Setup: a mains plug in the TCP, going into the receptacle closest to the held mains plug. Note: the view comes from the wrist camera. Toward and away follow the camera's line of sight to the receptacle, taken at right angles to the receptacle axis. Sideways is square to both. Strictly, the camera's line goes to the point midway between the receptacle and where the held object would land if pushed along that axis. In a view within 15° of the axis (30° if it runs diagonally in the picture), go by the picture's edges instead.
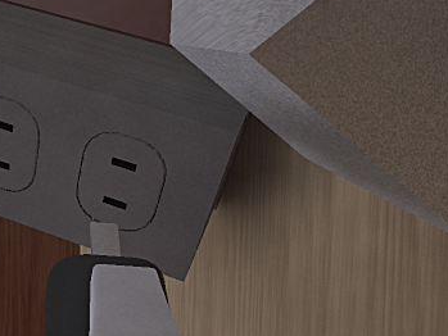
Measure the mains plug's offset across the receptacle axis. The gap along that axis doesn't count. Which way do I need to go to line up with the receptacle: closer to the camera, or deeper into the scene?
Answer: Deeper into the scene.

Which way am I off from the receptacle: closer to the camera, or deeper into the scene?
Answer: Closer to the camera.

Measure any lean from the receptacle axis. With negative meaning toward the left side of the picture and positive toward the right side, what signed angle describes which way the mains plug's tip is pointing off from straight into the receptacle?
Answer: -22°

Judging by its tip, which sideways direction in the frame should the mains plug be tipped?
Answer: Right

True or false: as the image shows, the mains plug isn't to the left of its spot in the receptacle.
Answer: True

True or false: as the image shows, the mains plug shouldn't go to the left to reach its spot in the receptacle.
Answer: False
